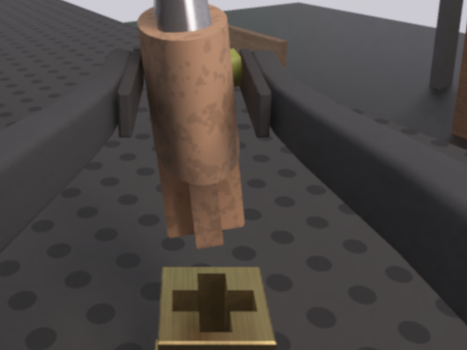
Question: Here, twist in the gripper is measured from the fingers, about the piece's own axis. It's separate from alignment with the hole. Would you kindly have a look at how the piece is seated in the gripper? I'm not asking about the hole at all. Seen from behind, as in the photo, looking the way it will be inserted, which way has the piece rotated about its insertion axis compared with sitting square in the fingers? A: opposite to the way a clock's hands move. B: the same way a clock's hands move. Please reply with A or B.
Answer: A
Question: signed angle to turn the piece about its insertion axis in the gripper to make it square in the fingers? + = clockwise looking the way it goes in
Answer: +5°
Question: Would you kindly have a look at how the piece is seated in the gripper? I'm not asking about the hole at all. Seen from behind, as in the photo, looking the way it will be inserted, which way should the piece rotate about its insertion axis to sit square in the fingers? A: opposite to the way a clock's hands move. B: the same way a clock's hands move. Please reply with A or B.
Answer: B
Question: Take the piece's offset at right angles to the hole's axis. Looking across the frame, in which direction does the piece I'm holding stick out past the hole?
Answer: To the left.
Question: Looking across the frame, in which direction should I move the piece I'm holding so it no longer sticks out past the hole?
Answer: To the right.
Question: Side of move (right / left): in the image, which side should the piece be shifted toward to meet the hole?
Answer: Right
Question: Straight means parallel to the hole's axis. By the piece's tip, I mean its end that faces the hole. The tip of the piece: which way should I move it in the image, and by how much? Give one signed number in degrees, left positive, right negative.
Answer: 7°
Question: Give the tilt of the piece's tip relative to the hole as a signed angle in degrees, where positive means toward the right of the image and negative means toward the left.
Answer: +7°
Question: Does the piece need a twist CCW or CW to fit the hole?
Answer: It needs a 5° twist CW.
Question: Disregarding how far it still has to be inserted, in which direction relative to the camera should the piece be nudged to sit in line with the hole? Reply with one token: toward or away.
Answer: toward
